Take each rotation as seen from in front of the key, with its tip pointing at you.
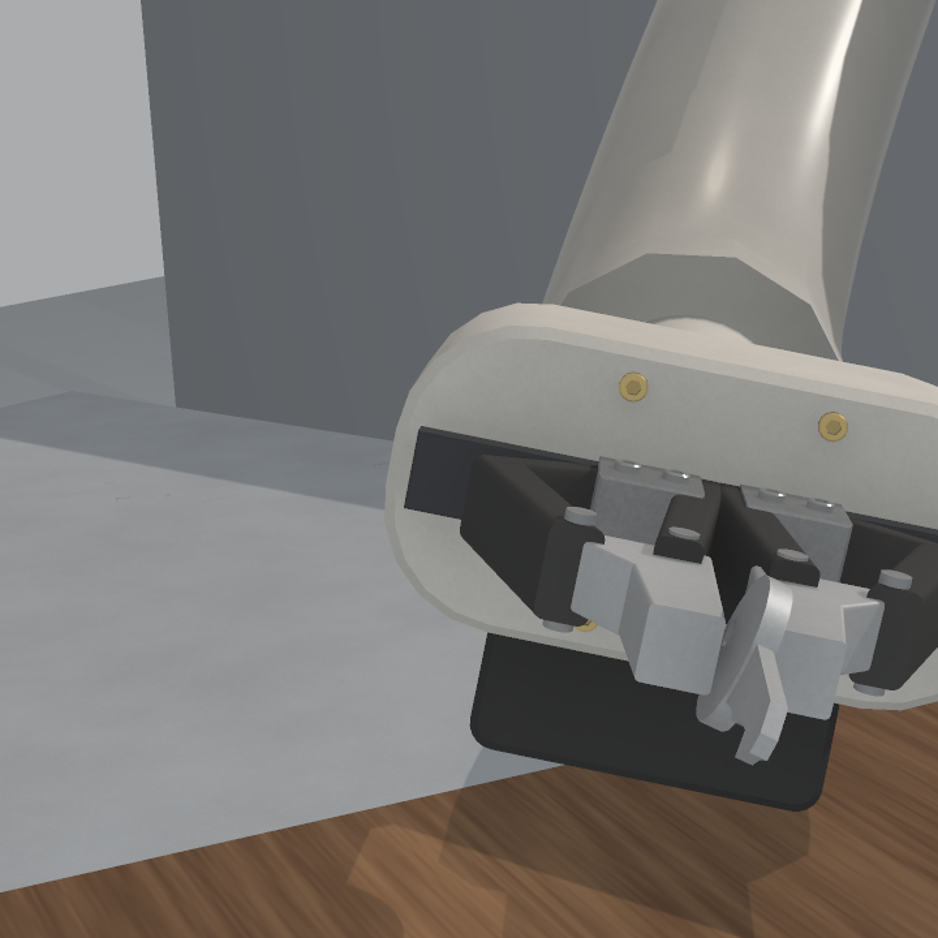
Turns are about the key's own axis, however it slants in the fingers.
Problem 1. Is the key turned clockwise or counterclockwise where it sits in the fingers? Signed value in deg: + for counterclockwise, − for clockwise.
-14.6
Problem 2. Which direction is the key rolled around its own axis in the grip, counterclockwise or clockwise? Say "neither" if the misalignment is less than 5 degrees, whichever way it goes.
clockwise
